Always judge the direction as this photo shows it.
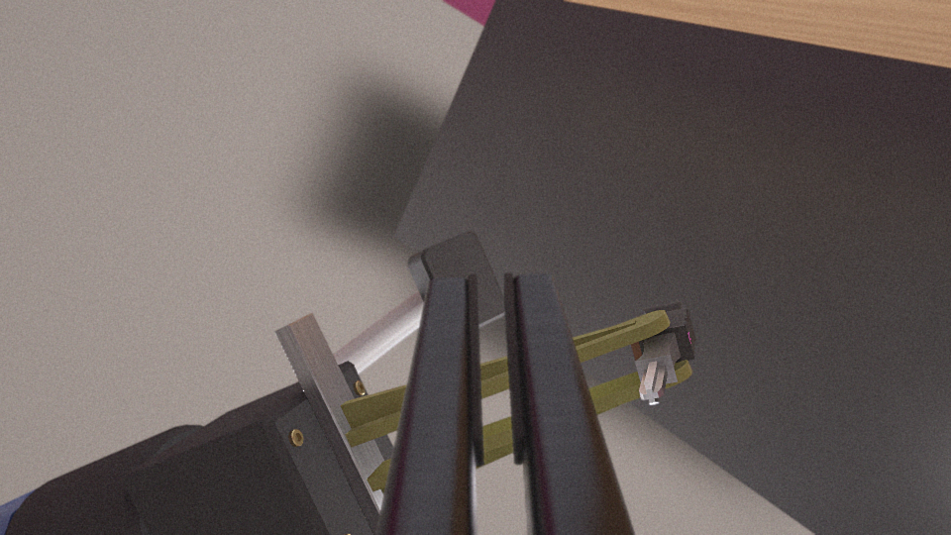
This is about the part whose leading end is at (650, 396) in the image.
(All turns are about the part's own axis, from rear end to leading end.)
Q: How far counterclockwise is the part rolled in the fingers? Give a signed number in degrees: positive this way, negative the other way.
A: -9
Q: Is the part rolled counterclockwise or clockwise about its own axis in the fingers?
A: clockwise
